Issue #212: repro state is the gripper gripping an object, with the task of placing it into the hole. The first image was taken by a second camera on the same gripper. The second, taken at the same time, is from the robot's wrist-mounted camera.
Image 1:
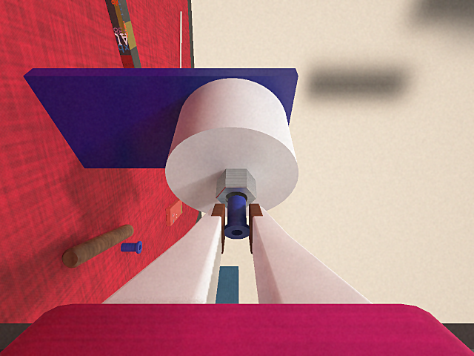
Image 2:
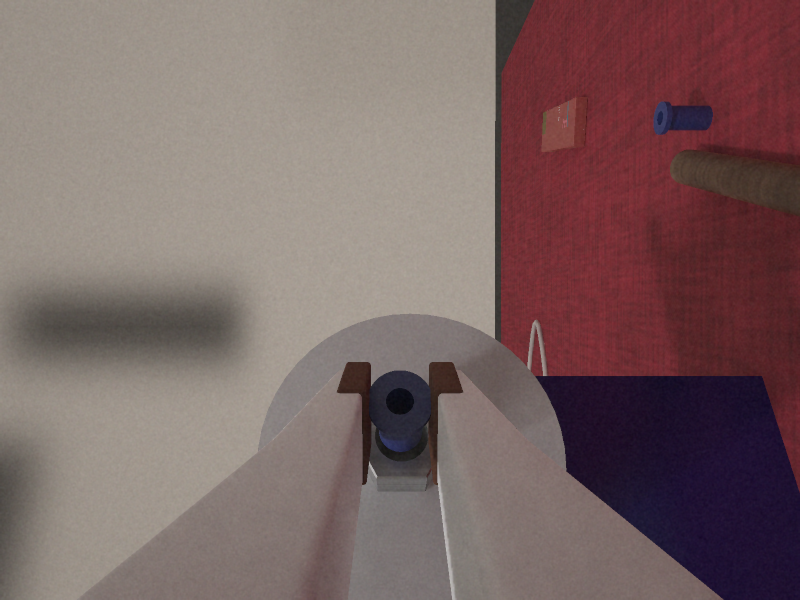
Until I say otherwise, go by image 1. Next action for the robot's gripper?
It's lined up and straight, so slide it straight in.
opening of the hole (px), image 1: (236, 198)
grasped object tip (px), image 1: (236, 201)
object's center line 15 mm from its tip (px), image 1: (236, 226)
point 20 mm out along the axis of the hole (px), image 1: (236, 232)
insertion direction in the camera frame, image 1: [0.00, -0.74, 0.67]
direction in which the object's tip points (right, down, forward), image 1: [-0.01, -0.74, 0.67]
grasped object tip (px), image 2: (400, 430)
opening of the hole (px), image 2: (401, 434)
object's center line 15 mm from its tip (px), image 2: (400, 407)
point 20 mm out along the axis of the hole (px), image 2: (401, 403)
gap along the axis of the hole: 1.1 mm
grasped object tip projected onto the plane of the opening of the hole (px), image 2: (400, 431)
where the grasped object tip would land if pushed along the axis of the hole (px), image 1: (236, 199)
